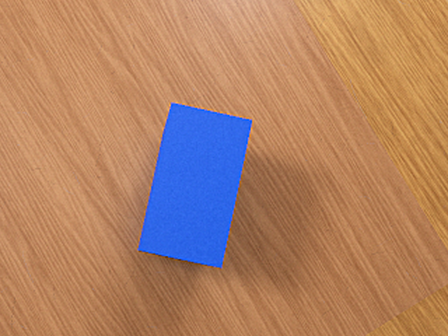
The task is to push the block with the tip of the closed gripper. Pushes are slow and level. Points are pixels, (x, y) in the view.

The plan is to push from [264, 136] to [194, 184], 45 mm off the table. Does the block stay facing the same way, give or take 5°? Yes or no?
No
